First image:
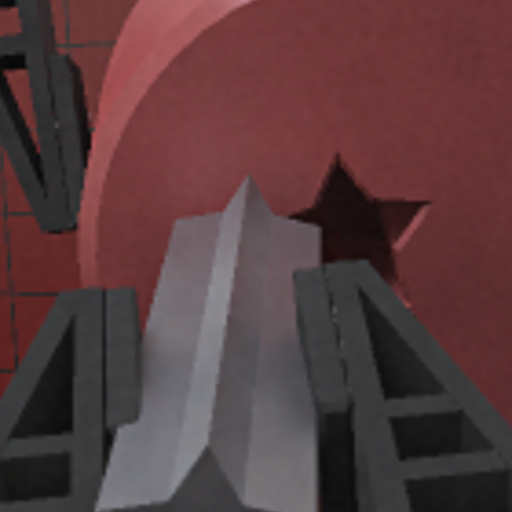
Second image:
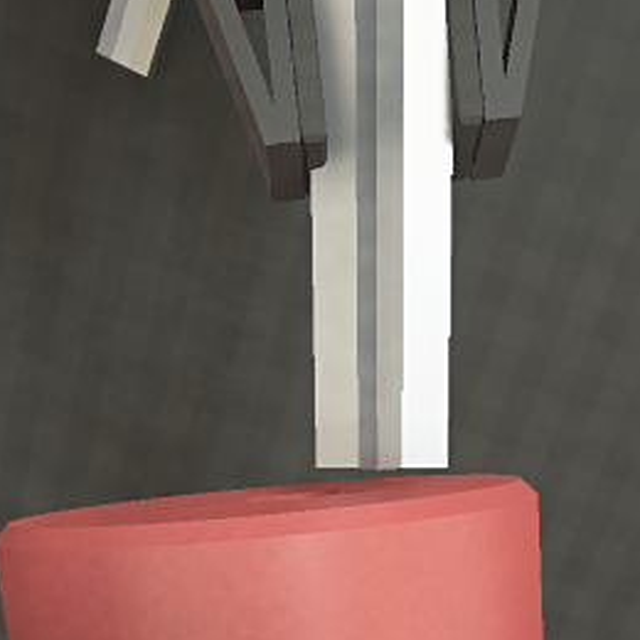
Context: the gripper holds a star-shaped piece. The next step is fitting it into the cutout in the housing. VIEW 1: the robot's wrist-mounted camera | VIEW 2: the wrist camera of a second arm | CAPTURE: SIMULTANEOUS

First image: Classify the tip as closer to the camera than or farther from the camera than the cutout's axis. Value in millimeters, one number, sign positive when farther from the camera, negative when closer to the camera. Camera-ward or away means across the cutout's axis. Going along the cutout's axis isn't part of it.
-2.4
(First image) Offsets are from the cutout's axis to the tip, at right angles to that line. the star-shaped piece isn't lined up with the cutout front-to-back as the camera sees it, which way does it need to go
back, away from the camera
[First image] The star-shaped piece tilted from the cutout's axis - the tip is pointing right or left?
Right
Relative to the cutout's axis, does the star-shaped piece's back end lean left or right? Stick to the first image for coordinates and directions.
Left
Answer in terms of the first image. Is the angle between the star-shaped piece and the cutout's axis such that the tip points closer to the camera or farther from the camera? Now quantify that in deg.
Farther, 1°
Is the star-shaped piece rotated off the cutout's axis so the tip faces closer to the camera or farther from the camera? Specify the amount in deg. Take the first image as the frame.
Farther, 1°
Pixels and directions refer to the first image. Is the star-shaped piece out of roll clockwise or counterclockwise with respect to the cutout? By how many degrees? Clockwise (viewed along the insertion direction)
Clockwise, 10°
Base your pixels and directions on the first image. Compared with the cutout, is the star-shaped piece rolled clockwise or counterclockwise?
Clockwise
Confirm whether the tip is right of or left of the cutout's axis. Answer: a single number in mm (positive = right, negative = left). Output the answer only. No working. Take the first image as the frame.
-9.4
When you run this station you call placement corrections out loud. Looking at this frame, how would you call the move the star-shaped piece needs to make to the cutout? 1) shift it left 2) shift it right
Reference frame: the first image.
2
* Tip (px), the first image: x=246, y=245
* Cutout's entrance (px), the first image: x=347, y=243
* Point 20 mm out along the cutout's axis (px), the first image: x=367, y=316
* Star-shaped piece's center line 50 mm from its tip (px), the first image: x=215, y=472
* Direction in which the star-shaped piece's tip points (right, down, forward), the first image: [0.02, -0.39, 0.92]
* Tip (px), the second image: x=382, y=466
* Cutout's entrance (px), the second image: x=293, y=496
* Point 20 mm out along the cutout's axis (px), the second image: x=274, y=294
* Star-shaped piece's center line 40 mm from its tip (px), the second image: x=382, y=28
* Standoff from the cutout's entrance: 2.3 mm
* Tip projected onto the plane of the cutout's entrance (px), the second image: x=384, y=489
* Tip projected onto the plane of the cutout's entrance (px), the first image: x=246, y=237
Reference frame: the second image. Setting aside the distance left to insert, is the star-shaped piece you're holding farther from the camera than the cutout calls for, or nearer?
Nearer
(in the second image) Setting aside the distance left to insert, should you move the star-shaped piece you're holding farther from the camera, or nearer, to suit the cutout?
Farther
